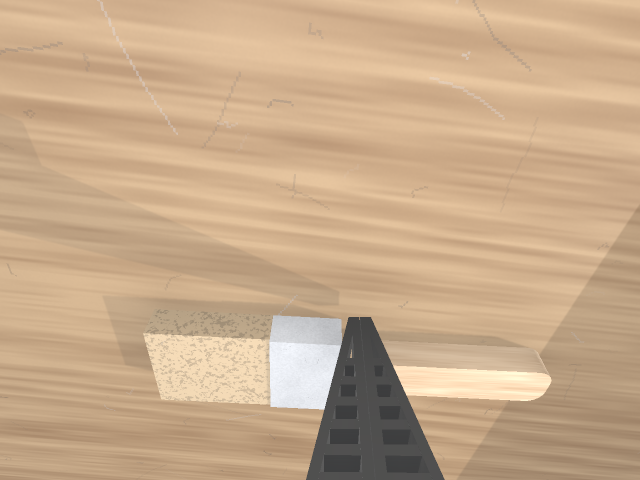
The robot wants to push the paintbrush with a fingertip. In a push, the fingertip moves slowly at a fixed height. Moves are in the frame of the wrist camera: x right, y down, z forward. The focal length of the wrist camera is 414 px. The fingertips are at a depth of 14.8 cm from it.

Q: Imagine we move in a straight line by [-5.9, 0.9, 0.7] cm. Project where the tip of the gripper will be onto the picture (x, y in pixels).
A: [200, 343]

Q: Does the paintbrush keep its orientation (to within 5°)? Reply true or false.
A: false
